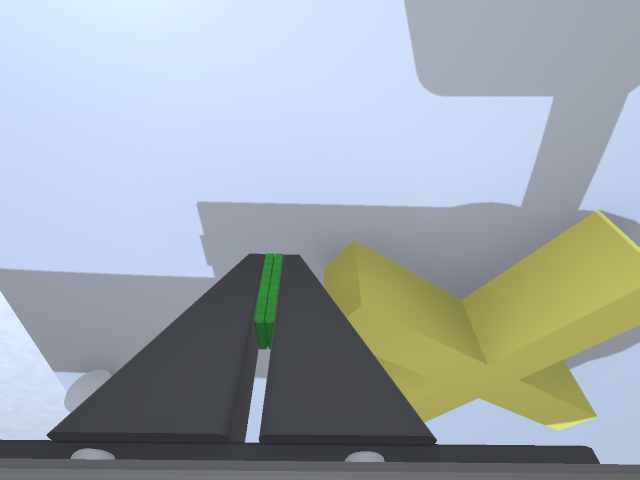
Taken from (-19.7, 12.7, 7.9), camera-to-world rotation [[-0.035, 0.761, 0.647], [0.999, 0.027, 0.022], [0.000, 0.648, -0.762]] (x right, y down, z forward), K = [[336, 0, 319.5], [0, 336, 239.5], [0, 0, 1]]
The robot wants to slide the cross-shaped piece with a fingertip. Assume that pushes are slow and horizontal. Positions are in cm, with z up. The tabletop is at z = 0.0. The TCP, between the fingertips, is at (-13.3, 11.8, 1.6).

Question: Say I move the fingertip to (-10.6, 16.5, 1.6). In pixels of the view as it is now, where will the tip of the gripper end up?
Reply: (430, 330)

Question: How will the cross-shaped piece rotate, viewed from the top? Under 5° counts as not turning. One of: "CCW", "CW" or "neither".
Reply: neither

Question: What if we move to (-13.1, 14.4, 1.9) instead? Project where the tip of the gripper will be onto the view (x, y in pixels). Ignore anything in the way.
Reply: (376, 282)

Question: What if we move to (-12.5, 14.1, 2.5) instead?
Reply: (364, 315)

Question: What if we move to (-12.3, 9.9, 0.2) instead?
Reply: (221, 256)
